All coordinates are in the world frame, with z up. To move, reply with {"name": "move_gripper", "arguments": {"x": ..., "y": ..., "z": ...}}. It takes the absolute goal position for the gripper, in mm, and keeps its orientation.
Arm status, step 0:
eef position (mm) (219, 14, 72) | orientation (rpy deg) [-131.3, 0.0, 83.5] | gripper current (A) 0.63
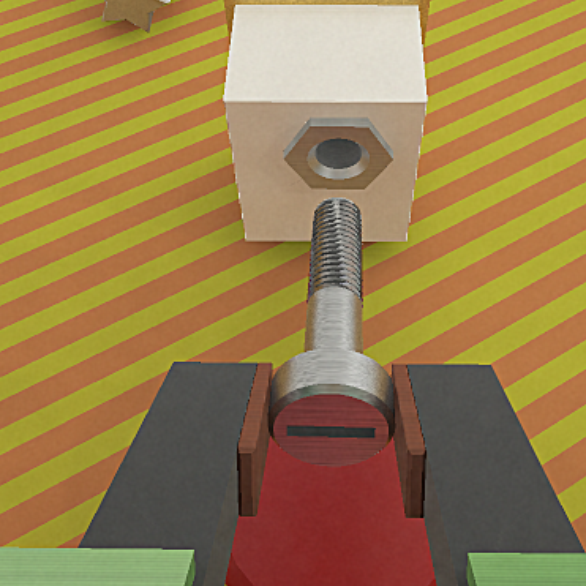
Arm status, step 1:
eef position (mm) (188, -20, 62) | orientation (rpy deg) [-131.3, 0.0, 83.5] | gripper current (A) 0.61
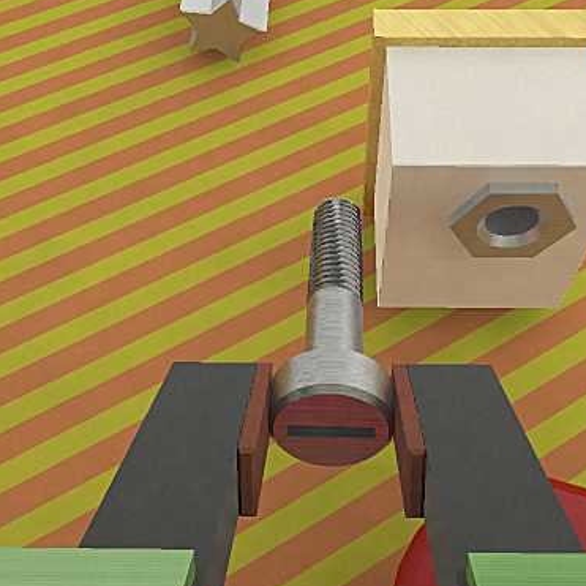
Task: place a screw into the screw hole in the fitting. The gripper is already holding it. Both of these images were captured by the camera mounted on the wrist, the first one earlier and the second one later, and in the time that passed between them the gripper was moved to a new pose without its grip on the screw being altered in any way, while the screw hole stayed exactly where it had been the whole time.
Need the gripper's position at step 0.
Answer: (219, 14, 72)
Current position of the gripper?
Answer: (188, -20, 62)
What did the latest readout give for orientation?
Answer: [-131.3, 0.0, 83.5]
